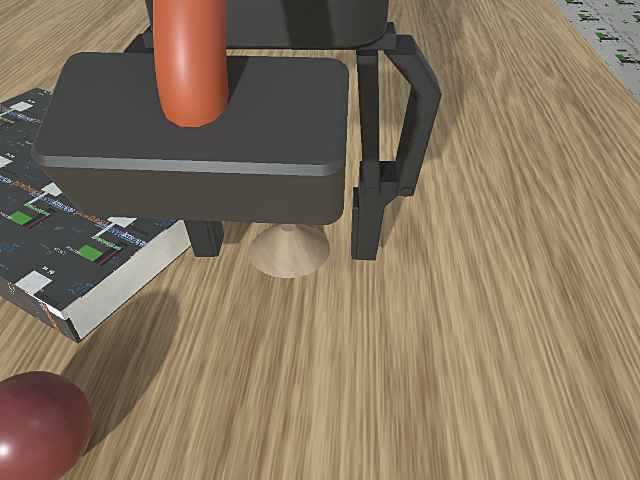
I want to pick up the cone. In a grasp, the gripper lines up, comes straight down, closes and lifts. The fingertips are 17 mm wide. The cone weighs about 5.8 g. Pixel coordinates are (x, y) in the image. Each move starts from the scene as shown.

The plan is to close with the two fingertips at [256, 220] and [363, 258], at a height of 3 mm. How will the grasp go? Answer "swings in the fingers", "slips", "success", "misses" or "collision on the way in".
slips

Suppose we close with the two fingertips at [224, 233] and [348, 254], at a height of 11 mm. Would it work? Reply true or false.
false
